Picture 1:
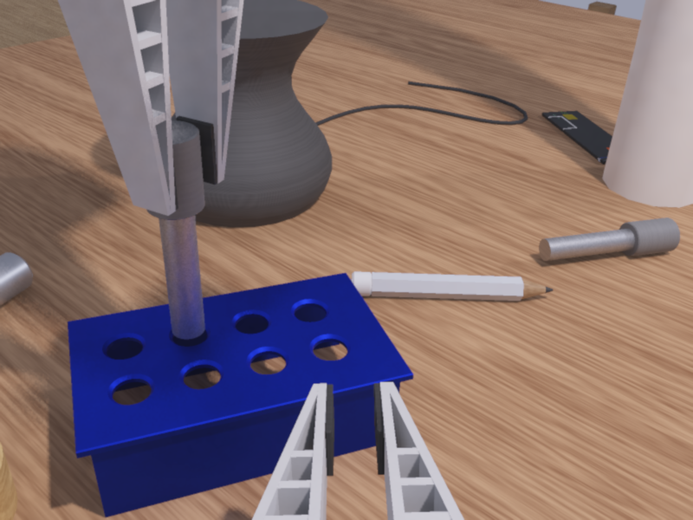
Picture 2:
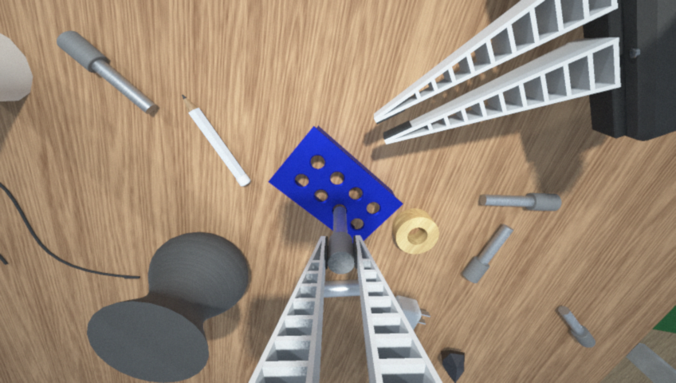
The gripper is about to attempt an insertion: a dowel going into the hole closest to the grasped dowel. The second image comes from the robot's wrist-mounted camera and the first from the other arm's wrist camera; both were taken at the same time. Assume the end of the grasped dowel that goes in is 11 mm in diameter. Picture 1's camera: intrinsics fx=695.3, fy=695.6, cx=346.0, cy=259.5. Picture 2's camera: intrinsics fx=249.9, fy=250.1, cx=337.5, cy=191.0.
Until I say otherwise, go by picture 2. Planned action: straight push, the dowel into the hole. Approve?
Yes. It's lined up and straight, so guide it straight in.
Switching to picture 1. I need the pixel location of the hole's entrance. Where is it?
(189, 333)
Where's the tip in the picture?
(188, 328)
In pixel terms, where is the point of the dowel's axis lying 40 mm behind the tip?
(177, 227)
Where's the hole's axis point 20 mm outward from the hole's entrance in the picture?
(184, 285)
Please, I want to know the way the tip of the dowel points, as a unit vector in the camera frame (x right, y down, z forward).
[-0.04, 0.84, 0.54]
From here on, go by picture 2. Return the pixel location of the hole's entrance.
(339, 210)
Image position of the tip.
(339, 211)
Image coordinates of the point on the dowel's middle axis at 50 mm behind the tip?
(340, 243)
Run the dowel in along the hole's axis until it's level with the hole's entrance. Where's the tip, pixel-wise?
(339, 210)
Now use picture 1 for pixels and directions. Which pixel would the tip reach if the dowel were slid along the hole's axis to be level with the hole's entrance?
(189, 334)
